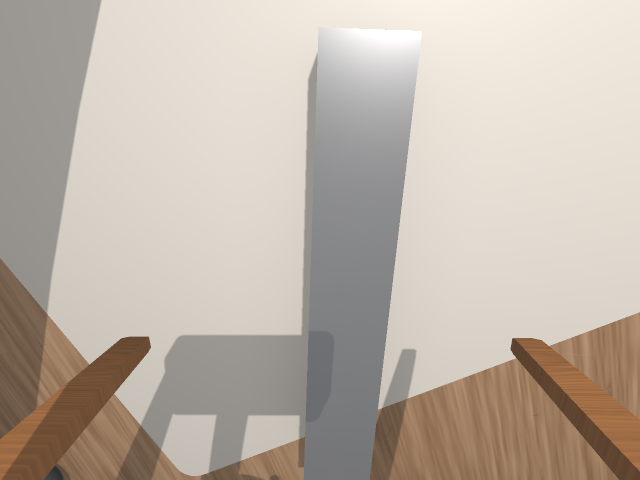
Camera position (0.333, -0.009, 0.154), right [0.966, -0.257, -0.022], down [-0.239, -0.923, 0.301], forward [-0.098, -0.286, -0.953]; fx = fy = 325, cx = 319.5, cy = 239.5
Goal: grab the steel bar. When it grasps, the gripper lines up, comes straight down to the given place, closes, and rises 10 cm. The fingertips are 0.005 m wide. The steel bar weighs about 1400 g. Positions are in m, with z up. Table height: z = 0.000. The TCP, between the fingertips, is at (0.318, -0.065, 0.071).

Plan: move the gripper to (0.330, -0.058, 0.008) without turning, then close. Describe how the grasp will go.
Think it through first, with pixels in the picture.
Open fingertips: (236, 244) and (464, 244)
Their height above the table: 0.008 m
Way in: clear.
The fingers overlap it by 0.014 m from their tips.
Width at the pads: 0.036 m
Once gripped, the pads press on it head-on.
Weight: about 1400 g
Center of mass: (348, 294), 0.025 m horizontally from the middle of where it's gripped
That's more twist than the pads can resist.
Answer: It swings in the fingers, since they grip too far from its center of mass.
